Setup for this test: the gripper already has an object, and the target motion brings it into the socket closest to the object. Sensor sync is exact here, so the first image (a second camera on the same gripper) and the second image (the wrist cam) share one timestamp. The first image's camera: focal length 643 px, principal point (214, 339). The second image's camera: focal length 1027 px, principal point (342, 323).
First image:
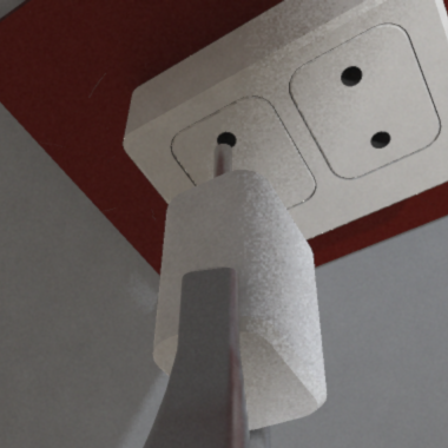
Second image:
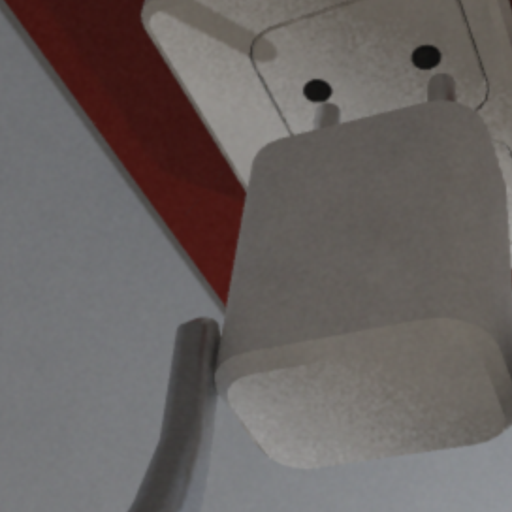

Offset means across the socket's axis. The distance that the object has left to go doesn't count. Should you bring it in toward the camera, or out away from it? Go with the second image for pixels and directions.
Out away from it
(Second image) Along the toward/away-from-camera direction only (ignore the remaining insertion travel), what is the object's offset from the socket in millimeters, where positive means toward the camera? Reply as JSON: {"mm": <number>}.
{"mm": 1}
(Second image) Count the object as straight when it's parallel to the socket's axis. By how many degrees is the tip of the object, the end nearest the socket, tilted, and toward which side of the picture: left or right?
2° to the right
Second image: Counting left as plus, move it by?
2 mm
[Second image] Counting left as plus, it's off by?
-2 mm
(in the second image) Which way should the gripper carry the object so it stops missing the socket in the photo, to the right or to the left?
It should carry it to the left.
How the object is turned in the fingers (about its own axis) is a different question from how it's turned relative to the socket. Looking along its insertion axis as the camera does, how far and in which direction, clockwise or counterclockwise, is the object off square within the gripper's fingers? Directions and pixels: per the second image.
It's 19° counterclockwise off square in the fingers.
